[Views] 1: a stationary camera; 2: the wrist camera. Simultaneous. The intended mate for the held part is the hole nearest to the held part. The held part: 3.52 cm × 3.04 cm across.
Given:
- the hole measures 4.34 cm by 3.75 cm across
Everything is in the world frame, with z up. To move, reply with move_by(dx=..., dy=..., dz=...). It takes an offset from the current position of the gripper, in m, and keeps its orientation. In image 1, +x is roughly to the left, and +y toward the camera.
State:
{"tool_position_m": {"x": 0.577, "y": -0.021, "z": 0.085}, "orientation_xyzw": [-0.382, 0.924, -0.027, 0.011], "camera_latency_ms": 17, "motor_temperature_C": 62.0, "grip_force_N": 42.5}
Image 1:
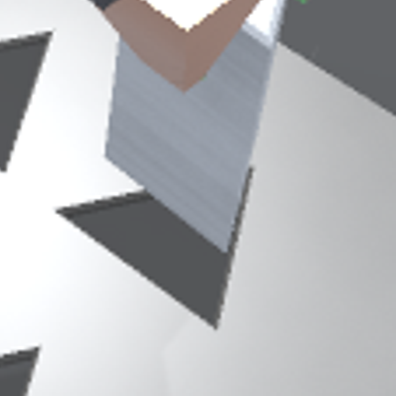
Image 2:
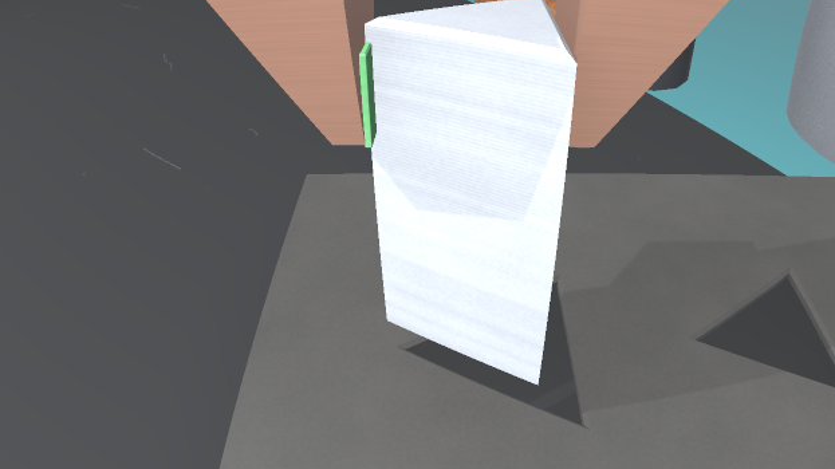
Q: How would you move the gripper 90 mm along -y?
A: move_by(dx=0.000, dy=-0.090, dz=0.000)
